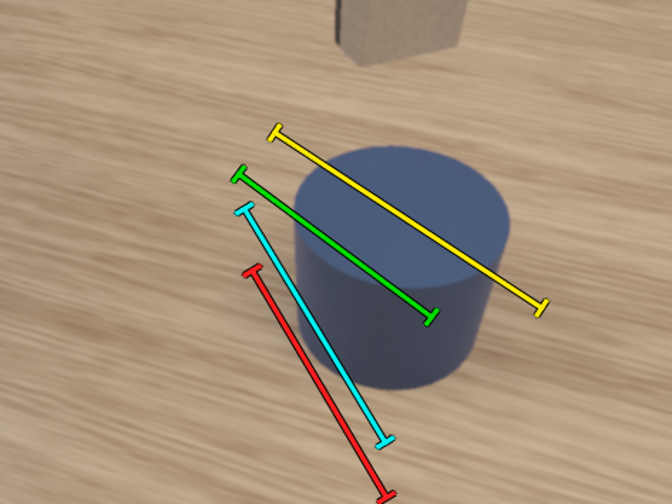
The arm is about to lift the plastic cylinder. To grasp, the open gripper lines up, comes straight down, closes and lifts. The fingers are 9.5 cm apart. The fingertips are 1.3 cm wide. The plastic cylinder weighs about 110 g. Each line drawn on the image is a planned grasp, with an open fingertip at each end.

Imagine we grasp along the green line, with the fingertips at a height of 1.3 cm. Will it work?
No.
